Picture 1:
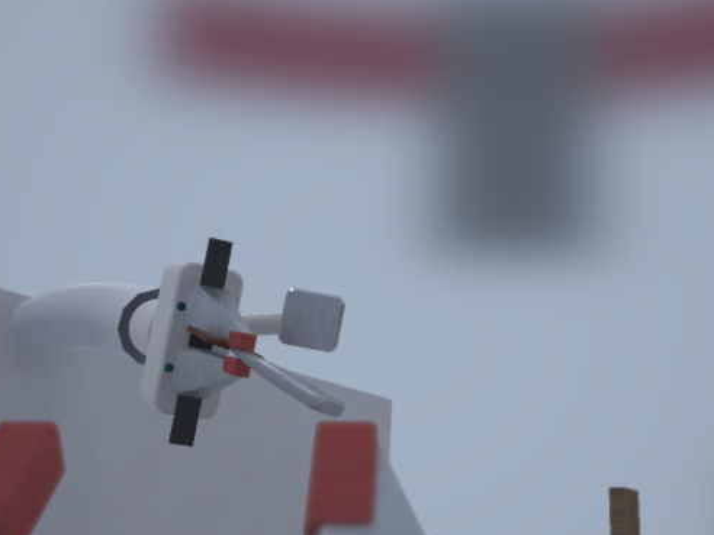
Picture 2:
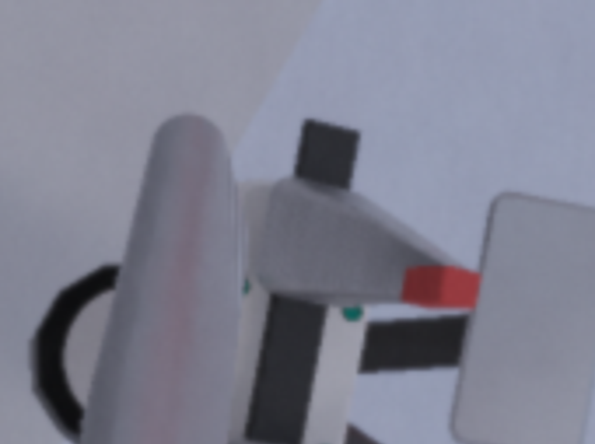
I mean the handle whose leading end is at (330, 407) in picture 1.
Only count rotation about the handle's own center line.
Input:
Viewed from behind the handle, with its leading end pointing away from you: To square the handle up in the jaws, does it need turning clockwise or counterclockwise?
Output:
Clockwise

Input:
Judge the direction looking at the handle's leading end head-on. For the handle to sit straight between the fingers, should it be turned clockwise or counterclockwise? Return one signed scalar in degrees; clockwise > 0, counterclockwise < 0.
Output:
-9.4

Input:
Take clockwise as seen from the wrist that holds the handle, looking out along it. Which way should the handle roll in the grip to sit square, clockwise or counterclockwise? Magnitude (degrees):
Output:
9.4° clockwise

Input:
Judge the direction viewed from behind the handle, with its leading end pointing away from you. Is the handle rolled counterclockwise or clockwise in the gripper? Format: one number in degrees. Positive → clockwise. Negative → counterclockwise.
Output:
-9.4
